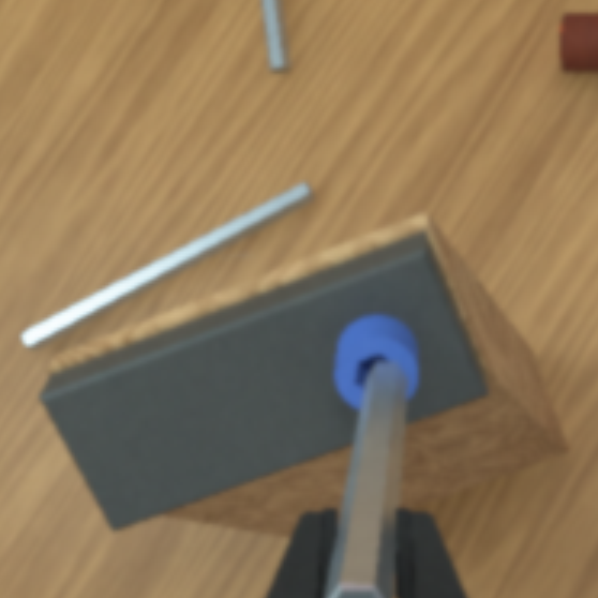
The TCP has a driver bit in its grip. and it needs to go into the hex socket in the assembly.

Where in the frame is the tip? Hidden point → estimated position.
(387, 378)
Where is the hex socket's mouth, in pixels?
(376, 375)
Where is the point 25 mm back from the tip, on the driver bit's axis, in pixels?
(381, 426)
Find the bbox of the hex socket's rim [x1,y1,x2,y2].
[355, 355, 397, 394]
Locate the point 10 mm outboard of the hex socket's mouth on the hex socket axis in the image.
(375, 405)
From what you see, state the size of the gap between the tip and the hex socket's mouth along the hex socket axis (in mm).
2
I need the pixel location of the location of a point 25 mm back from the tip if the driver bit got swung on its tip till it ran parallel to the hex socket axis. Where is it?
(385, 462)
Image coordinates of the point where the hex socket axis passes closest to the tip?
(376, 381)
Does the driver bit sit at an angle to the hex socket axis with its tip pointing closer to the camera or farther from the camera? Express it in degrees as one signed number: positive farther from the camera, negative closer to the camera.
11
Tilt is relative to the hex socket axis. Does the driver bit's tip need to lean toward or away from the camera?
It needs to lean toward the camera.
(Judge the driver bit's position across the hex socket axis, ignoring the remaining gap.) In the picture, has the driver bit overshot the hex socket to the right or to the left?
It has overshot to the right.
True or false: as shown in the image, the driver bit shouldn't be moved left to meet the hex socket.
False
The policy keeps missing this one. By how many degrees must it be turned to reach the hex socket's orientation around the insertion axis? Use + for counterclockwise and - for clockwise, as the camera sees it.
23°
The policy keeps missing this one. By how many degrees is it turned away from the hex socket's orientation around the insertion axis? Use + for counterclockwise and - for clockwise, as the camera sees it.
-23°
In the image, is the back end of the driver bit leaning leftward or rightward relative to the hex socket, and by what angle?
Leftward, 2°
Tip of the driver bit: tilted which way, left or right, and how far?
2° to the right
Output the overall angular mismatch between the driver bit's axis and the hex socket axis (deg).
11
